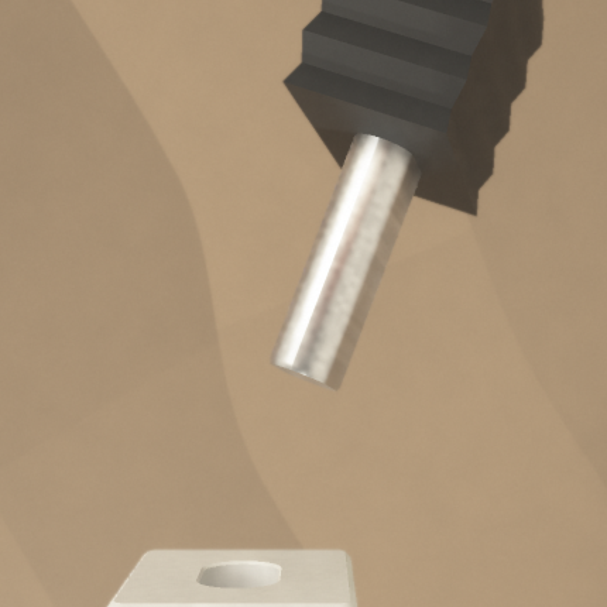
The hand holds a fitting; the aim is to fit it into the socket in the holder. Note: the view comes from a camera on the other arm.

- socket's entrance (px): (239, 573)
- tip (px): (303, 377)
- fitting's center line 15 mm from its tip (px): (387, 158)
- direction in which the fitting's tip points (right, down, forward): [-0.36, 0.93, -0.04]
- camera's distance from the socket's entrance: 8.9 cm
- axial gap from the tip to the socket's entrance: 12.5 mm
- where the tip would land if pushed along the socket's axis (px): (303, 573)
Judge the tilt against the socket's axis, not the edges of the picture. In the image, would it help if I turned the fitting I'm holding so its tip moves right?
Yes
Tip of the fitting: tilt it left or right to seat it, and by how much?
Right by 21.0°
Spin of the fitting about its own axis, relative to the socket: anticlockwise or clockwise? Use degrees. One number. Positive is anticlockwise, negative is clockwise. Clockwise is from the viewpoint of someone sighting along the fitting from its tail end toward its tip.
-13.5
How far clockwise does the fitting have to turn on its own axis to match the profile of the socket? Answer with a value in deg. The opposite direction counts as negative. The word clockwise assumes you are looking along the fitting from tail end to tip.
-13.5
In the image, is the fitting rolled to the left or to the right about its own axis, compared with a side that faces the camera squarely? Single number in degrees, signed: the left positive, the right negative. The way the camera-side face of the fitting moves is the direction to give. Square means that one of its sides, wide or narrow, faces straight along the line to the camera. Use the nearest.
14.0
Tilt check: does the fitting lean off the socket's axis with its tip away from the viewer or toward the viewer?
toward
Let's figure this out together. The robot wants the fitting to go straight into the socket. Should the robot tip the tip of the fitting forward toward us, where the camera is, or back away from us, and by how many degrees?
Back away from us, 5.2 degrees.
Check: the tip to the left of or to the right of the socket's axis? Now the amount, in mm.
4.1 mm right
